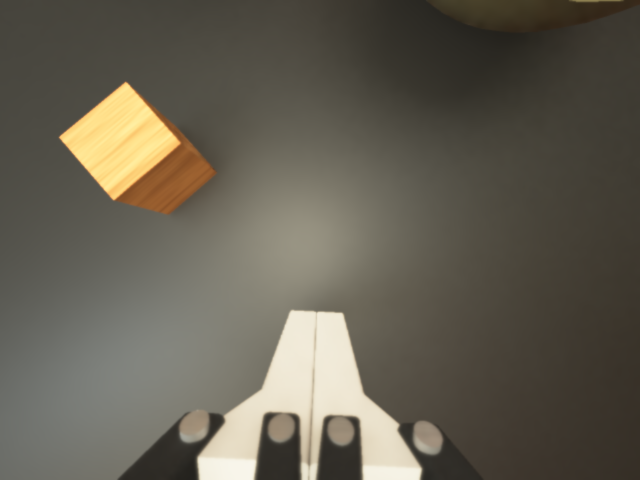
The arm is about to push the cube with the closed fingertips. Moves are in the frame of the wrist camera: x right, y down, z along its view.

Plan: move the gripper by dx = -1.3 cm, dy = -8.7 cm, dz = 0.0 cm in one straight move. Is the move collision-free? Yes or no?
Yes

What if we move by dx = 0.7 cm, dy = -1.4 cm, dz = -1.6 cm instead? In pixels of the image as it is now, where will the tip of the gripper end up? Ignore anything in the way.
(337, 302)

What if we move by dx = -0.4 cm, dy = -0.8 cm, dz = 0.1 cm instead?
(305, 308)
